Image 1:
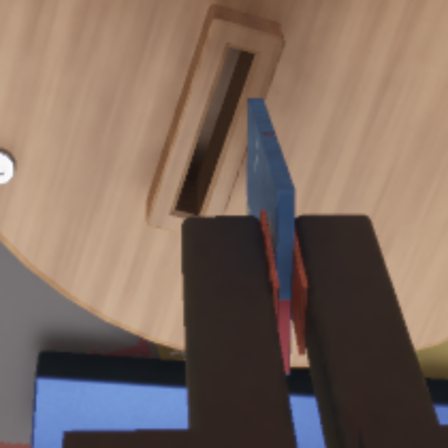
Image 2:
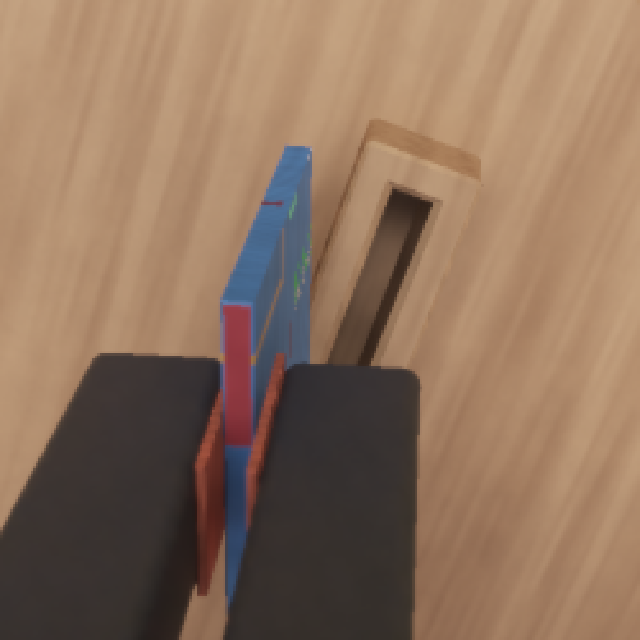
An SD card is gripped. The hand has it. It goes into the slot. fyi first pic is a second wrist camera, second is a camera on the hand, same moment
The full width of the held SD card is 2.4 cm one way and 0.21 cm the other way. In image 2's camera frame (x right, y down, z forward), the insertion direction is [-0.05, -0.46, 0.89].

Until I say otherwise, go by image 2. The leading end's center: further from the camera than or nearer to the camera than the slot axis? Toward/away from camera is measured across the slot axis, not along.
nearer

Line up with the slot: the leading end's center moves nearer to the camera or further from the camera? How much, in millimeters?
further, 4.3 mm

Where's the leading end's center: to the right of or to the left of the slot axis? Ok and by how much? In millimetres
left, 6.2 mm

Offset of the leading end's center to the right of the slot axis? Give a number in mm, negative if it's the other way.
-6.2

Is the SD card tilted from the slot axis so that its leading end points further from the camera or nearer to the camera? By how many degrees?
nearer, 2°

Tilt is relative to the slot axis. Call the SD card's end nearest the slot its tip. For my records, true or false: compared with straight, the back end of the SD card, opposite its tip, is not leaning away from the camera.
False

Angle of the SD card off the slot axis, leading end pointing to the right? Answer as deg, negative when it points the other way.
1

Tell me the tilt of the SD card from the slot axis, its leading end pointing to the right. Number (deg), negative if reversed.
1

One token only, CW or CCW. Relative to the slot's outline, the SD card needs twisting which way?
CW
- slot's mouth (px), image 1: (213, 135)
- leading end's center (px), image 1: (254, 179)
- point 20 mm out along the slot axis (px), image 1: (222, 196)
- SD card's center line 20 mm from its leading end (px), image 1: (271, 241)
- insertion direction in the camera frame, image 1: [-0.03, -0.42, 0.91]
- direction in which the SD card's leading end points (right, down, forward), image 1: [-0.05, -0.40, 0.92]
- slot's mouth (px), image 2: (363, 327)
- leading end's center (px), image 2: (298, 282)
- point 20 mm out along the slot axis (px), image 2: (348, 429)
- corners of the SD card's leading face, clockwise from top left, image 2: (286, 144), (312, 146), (309, 409), (285, 407)
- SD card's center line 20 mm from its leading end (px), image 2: (264, 388)
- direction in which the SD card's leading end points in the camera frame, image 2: [-0.03, -0.47, 0.88]
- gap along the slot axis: 3.4 mm
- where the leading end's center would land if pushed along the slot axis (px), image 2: (301, 268)
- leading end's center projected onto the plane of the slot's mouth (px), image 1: (252, 169)

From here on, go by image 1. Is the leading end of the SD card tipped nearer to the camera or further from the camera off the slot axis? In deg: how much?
further, 1°

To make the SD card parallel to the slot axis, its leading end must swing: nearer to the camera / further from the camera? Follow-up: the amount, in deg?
nearer, 1°
